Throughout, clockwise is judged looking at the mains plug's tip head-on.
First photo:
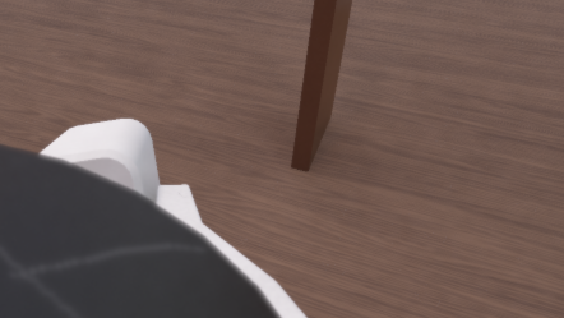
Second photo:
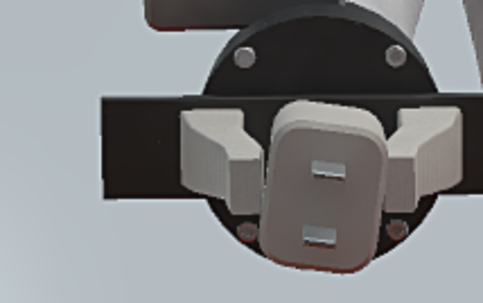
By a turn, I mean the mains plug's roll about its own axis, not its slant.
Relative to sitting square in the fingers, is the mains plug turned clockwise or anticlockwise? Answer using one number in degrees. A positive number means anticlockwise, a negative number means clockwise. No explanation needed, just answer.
-9
